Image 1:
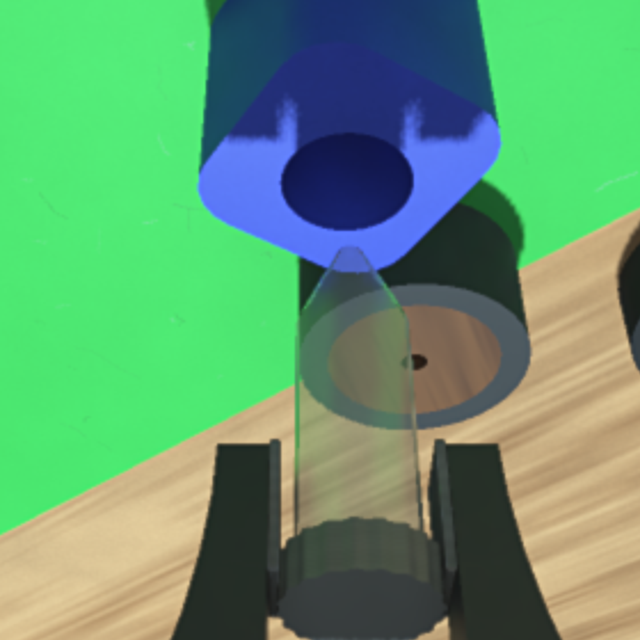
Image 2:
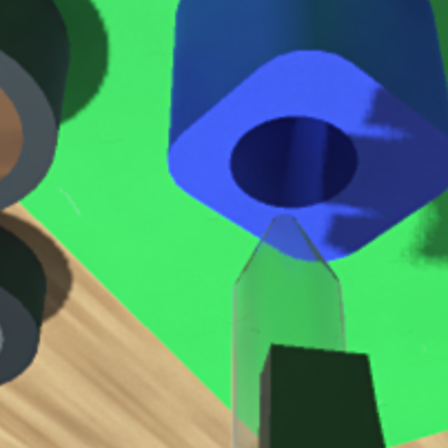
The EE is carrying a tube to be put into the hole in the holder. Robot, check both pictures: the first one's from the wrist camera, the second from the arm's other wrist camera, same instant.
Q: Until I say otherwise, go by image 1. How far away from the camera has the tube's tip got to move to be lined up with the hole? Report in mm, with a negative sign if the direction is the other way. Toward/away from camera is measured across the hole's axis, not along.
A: -1.6
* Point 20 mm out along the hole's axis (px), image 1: [351, 296]
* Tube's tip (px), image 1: [350, 254]
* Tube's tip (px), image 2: [284, 222]
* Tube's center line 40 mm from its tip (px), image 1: [358, 529]
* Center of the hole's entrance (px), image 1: [347, 183]
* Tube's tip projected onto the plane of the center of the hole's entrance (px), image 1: [347, 192]
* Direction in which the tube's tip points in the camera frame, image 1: [0.01, -0.74, 0.67]
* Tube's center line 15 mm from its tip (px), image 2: [287, 310]
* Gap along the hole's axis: 11.4 mm
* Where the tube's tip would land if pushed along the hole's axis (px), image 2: [281, 163]
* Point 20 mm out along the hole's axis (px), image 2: [298, 272]
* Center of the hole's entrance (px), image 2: [293, 163]
